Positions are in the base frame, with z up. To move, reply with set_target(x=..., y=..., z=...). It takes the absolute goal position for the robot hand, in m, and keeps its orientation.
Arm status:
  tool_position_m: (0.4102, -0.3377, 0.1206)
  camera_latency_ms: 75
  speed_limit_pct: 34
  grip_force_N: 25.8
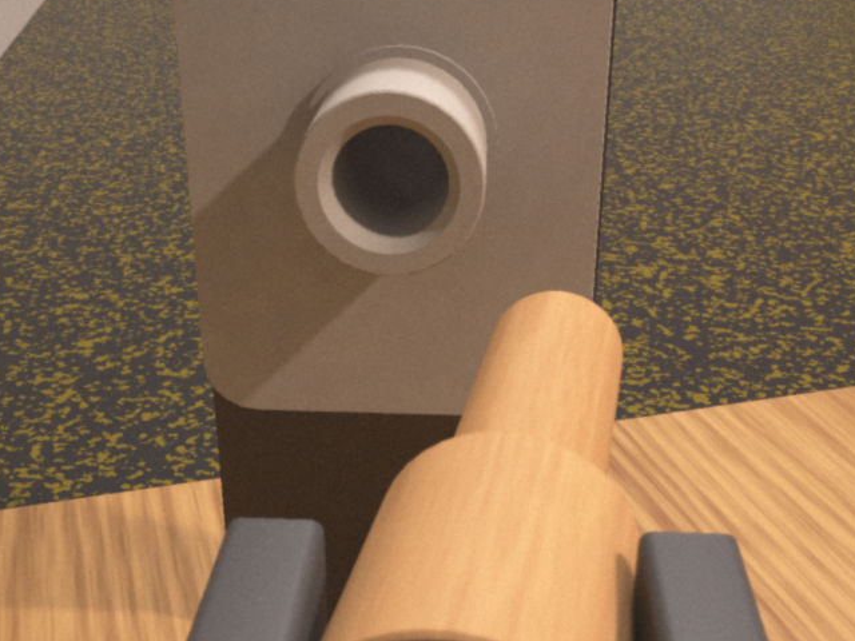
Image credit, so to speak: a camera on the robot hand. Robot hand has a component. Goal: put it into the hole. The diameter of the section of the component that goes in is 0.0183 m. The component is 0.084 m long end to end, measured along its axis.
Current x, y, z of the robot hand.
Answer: (0.4102, -0.3377, 0.1206)
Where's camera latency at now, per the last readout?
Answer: 75 ms
